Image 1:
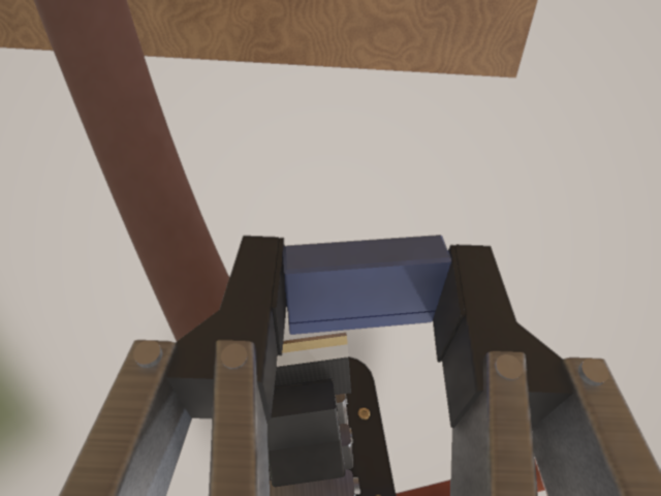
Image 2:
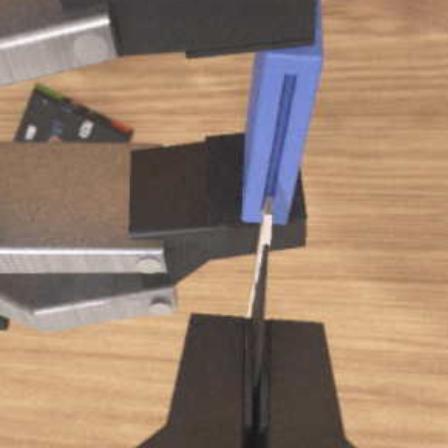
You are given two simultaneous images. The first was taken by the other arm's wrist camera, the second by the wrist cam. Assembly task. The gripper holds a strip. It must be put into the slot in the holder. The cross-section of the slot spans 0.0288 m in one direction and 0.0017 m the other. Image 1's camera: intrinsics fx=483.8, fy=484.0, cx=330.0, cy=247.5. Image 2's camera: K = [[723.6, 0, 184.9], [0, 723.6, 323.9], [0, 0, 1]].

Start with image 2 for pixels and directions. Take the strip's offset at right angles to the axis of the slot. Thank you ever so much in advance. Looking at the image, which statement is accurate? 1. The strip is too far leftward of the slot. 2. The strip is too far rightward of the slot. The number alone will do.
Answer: 1
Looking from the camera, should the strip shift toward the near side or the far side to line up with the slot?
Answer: Near side
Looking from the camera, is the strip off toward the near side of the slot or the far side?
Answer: Far side
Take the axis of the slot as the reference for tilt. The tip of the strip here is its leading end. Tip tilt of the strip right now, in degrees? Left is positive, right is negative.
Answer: -1.9°
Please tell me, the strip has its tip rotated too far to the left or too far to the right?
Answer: Too far to the right.
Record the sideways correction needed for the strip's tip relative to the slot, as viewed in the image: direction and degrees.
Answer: Left, 1.9°
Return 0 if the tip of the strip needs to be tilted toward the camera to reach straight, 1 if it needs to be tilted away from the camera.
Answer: 0
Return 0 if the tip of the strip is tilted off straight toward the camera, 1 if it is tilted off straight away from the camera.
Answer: 1
